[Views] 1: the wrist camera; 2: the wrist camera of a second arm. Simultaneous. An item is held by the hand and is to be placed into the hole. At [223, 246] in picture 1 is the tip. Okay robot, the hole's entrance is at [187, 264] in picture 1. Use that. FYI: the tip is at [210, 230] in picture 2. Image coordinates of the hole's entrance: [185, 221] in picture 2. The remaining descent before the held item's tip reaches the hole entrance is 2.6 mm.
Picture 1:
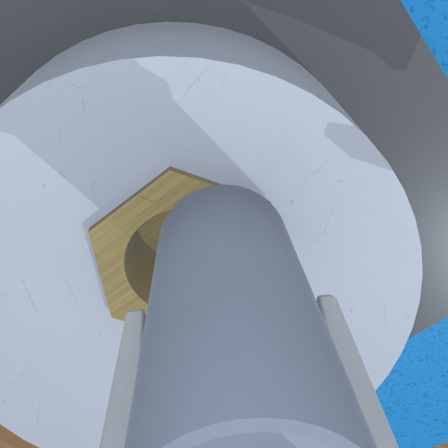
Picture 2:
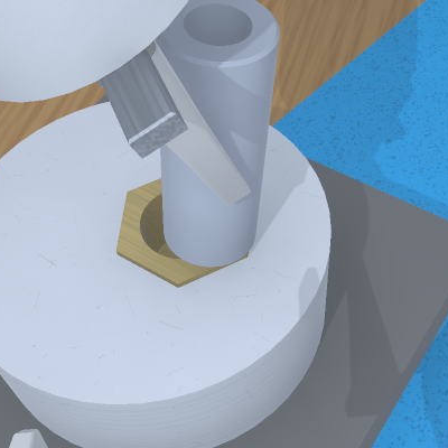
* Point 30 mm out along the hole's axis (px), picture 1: [187, 342]
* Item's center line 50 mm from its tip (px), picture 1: [237, 369]
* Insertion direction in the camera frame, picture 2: [0.04, 0.54, 0.84]
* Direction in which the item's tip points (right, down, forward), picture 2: [-0.08, 0.58, 0.81]
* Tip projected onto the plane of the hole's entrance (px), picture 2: [210, 234]
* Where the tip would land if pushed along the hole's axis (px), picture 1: [222, 241]

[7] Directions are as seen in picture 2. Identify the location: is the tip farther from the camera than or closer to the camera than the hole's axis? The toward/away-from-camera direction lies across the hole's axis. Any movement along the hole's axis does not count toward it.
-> Closer

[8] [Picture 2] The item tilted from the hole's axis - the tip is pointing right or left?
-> Left

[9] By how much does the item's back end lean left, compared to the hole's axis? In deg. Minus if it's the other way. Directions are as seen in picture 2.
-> -7

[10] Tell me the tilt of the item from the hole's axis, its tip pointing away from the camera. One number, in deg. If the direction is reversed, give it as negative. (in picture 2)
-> -2

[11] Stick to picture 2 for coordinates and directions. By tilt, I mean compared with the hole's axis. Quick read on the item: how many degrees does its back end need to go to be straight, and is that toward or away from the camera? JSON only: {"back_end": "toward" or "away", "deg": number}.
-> {"back_end": "toward", "deg": 2}

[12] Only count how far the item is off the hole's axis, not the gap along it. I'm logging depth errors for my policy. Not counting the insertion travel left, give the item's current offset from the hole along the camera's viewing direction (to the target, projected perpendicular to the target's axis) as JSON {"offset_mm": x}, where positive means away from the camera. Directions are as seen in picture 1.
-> {"offset_mm": -6.3}

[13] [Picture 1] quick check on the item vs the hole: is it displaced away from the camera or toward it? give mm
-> toward the camera, 6.3 mm
